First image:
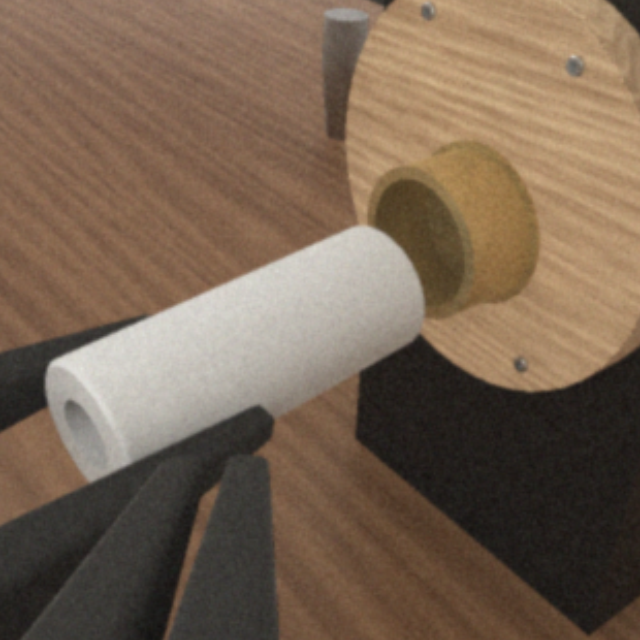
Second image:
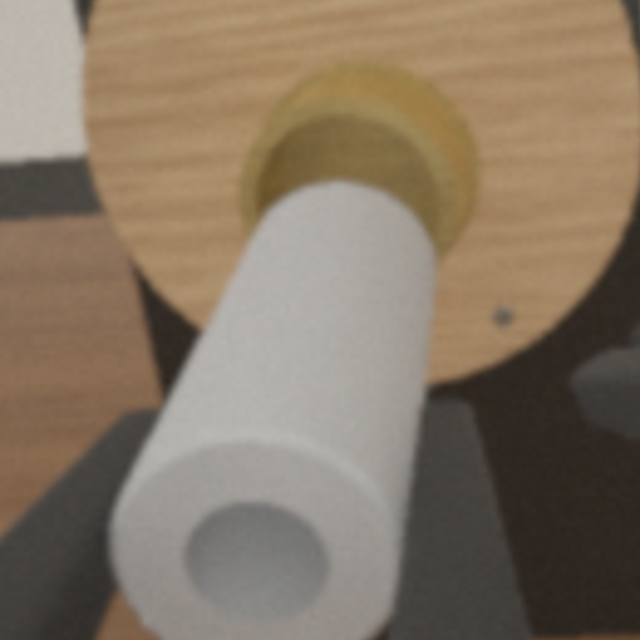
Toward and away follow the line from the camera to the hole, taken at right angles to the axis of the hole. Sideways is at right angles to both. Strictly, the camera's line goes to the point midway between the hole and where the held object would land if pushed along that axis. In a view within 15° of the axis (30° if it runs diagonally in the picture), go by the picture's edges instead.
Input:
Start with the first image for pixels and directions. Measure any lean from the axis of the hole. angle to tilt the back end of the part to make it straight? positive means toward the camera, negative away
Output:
-2°
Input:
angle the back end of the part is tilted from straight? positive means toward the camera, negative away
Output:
+2°
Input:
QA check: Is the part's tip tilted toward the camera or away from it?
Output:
The tip is tilted 2° away from the camera.
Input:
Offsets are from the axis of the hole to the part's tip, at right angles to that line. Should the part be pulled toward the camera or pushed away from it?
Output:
pulled
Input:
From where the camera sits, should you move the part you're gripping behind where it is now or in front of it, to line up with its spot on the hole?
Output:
In front
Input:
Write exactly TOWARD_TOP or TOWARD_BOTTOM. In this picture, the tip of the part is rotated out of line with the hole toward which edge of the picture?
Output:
TOWARD_TOP
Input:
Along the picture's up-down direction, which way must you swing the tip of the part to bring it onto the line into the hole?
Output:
Downward
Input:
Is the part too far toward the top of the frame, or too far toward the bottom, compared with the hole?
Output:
Too far toward the bottom
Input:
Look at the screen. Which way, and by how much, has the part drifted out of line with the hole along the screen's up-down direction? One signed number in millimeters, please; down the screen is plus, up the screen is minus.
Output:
+6.2 mm
